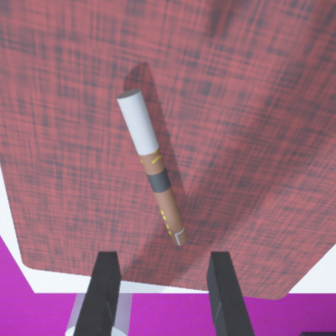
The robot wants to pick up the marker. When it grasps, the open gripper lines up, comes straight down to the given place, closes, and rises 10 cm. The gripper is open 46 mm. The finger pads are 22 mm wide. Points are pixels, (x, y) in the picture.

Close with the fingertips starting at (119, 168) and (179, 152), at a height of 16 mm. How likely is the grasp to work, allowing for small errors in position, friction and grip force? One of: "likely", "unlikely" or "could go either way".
unlikely
